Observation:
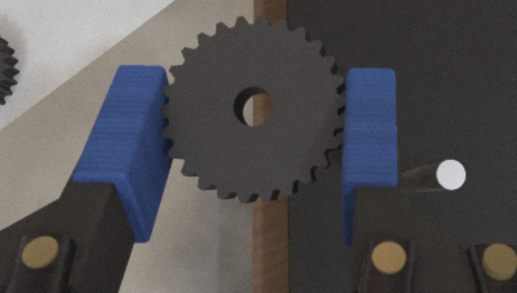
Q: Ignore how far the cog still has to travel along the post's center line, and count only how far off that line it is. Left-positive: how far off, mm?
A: 38.8 mm
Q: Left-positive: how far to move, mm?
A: -38.8 mm
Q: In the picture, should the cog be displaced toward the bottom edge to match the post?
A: Yes
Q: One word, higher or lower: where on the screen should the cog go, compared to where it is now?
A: lower
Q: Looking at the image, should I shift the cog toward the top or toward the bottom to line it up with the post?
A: Shift it toward the bottom of the image.
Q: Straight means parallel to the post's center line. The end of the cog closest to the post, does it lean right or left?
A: It leans right.
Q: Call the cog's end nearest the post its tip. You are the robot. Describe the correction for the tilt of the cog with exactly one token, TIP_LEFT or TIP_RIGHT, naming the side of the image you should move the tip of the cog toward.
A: TIP_LEFT
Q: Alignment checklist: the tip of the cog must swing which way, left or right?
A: left
